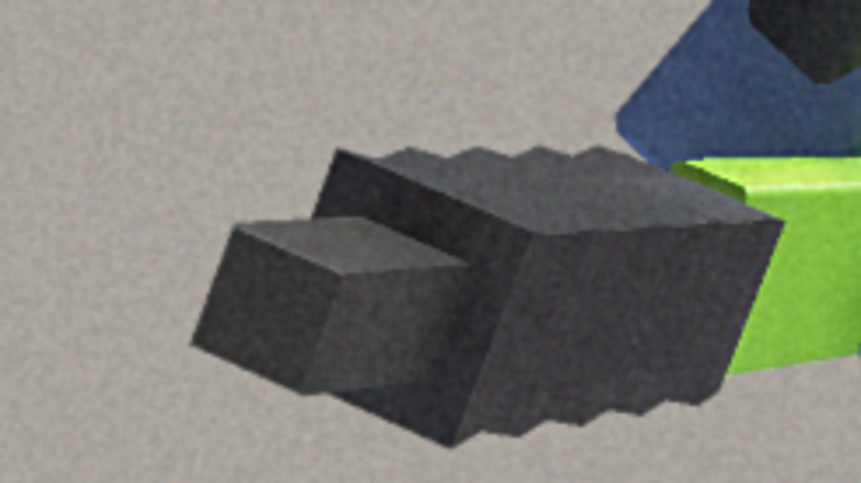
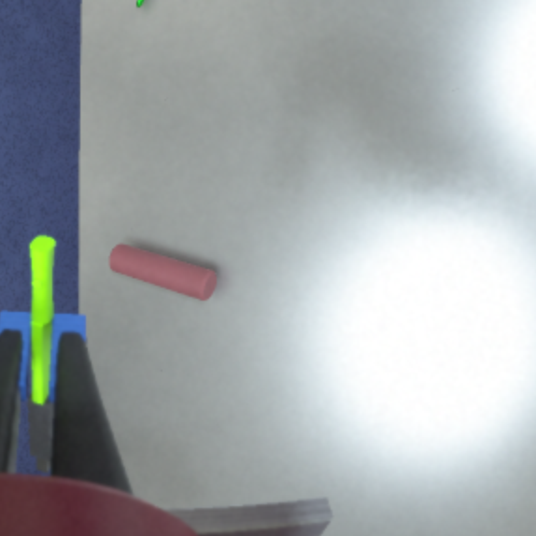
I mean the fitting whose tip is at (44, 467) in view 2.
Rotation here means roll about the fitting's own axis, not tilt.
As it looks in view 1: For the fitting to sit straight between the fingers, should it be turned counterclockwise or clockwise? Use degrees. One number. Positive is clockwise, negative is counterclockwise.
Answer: +20

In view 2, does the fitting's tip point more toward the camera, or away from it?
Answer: away

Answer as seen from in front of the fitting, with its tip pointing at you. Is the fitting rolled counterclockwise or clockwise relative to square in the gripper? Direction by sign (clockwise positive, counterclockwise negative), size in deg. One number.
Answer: -20
